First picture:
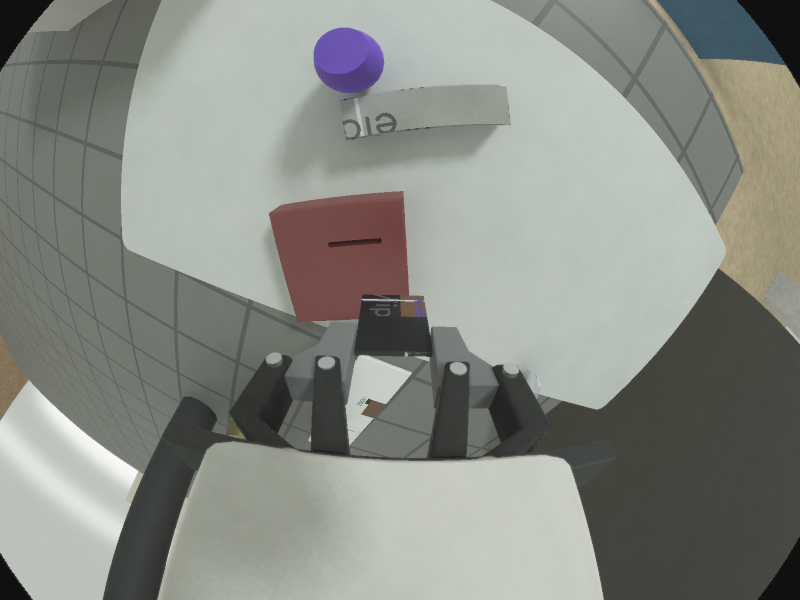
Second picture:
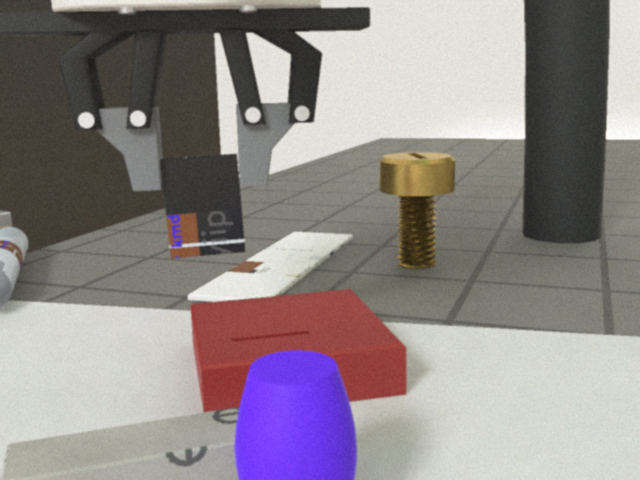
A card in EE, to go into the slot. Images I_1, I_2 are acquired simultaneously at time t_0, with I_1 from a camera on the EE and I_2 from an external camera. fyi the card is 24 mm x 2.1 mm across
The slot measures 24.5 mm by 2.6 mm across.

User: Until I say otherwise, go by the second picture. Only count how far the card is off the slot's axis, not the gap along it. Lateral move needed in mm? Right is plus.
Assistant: 19 mm

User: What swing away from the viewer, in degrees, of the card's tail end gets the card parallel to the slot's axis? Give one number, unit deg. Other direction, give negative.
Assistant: -1

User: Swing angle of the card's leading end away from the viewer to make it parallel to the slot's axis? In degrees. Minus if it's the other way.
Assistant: 1
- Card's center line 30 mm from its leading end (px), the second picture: (199, 162)
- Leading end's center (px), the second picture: (208, 254)
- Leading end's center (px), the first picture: (393, 296)
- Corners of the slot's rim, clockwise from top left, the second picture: (231, 338), (307, 330), (309, 333), (232, 341)
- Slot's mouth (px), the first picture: (354, 242)
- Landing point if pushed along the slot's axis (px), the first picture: (394, 269)
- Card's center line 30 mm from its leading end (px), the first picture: (393, 349)
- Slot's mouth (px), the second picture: (270, 336)
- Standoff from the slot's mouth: 2.5 cm

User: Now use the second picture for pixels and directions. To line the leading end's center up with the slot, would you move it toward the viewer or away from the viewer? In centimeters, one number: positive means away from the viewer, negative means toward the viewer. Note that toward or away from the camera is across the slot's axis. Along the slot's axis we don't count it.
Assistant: -1.3
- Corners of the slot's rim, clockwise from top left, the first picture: (327, 242), (381, 238), (381, 243), (328, 247)
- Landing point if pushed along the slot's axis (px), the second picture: (212, 326)
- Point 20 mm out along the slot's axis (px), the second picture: (268, 275)

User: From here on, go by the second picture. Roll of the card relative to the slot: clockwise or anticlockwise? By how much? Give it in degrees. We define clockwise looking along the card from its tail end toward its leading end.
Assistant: Clockwise, 6°

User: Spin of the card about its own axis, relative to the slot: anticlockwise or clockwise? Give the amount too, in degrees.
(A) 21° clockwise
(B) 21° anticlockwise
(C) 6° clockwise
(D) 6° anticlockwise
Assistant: C
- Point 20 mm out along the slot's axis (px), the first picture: (346, 261)

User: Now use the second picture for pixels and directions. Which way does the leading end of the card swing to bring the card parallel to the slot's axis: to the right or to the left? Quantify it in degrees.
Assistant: Left, 2°

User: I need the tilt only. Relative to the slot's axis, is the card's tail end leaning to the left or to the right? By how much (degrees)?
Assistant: Left, 2°

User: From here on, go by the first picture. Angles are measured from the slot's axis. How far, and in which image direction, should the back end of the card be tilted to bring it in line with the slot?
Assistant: 2° to the left

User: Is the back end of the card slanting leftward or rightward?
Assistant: It slants rightward.
